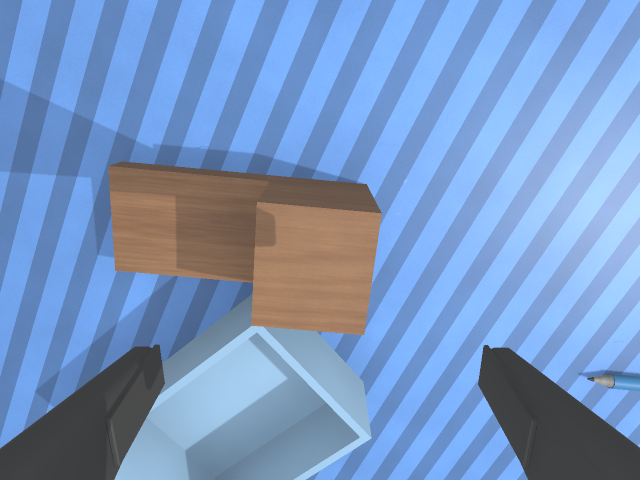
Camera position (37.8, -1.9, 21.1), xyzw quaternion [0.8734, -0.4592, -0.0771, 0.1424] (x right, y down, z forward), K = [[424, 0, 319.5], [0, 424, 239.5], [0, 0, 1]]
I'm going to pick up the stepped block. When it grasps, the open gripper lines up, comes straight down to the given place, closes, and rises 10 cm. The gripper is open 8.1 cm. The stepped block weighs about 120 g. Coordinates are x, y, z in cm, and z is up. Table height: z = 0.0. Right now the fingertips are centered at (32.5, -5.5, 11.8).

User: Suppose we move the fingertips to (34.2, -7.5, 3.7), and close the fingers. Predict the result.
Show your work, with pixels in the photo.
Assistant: Open fingertips: (287, 247) and (474, 248)
Their height above the table: 3.7 cm
Way in: a finger hits the stepped block at (282, 276).
Answer: A finger hits the stepped block on the way in.

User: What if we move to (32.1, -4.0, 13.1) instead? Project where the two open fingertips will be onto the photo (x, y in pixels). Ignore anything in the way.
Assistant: (72, 375) and (434, 376)

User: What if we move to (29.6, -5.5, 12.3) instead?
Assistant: (105, 451) and (411, 452)
